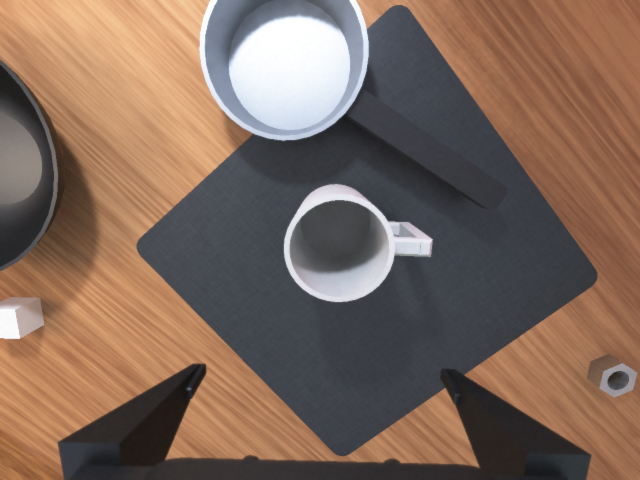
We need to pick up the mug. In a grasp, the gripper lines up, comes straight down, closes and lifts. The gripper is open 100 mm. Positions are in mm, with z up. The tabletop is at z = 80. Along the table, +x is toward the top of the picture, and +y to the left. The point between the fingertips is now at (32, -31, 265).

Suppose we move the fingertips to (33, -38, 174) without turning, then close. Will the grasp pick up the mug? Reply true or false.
false

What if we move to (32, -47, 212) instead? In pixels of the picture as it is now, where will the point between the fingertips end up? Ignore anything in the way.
(351, 317)

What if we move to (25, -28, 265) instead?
(315, 385)

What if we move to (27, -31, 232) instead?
(323, 343)

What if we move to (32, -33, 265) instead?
(325, 370)

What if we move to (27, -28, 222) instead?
(316, 334)

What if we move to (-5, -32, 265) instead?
(324, 443)

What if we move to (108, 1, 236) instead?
(253, 187)

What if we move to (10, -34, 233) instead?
(328, 373)
